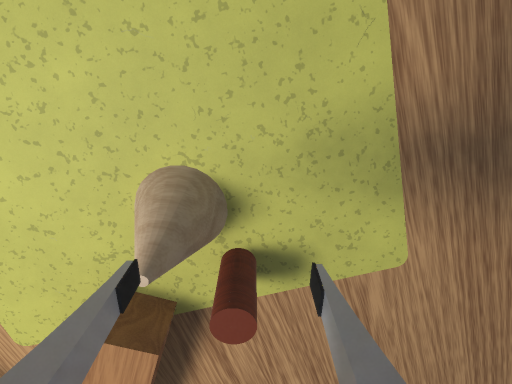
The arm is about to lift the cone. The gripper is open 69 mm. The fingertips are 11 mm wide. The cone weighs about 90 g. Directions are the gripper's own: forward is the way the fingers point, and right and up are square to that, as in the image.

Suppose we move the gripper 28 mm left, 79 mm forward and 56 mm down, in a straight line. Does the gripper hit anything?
Yes

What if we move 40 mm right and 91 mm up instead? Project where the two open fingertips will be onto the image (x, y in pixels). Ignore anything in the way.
(240, 11) and (477, 18)

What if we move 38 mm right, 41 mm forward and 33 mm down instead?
(238, 275) and (357, 277)
